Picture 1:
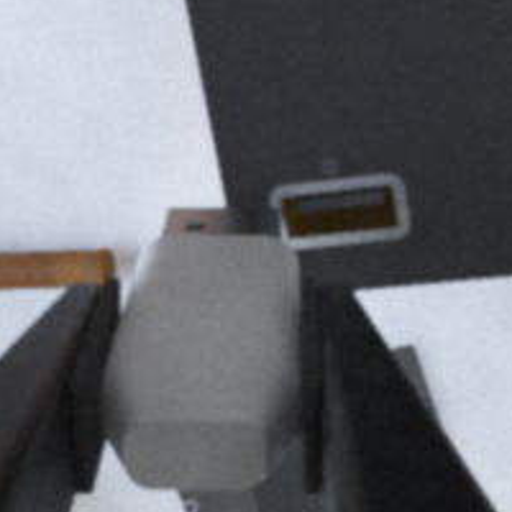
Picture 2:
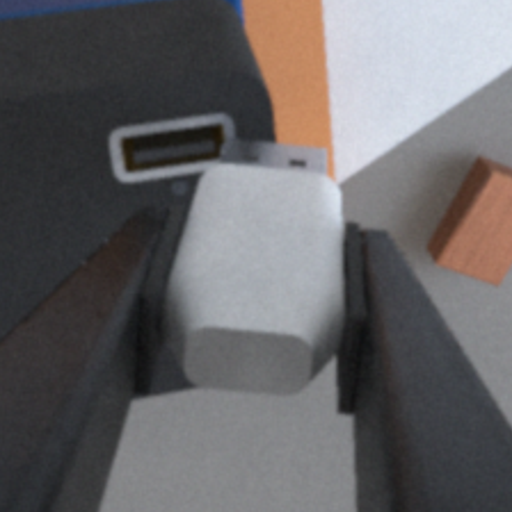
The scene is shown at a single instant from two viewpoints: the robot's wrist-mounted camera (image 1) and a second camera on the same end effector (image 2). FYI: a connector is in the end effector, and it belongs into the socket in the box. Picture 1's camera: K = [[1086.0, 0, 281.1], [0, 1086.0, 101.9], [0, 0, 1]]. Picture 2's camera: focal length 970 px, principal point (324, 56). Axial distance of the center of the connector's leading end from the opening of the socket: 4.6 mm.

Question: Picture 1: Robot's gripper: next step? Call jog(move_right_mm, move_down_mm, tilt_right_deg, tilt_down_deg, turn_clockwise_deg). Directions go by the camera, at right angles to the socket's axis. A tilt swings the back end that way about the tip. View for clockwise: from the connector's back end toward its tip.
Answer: jog(11.4, -0.8, -12, -3, -11)

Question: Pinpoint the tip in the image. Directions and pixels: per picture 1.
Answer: (225, 225)

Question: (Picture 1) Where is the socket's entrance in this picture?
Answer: (339, 212)

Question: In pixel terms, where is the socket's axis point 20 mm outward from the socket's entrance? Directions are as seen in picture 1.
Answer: (304, 283)

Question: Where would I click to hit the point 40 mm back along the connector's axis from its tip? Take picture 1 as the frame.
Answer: (196, 446)

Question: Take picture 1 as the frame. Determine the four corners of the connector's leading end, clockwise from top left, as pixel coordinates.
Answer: (167, 205), (281, 205), (281, 245), (168, 245)

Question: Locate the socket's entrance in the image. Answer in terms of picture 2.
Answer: (174, 148)

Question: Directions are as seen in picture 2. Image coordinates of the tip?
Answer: (274, 160)

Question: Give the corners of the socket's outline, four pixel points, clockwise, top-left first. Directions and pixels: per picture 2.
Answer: (118, 137), (223, 122), (227, 158), (124, 173)

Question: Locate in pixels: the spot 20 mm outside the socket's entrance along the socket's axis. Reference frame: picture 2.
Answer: (184, 232)

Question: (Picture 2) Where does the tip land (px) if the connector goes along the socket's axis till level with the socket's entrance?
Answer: (268, 143)

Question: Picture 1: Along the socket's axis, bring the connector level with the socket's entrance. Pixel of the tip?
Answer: (235, 212)

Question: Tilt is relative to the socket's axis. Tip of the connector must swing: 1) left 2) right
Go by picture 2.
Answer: 1

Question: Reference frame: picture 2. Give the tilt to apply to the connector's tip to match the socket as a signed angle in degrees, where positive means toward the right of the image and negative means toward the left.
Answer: -10°
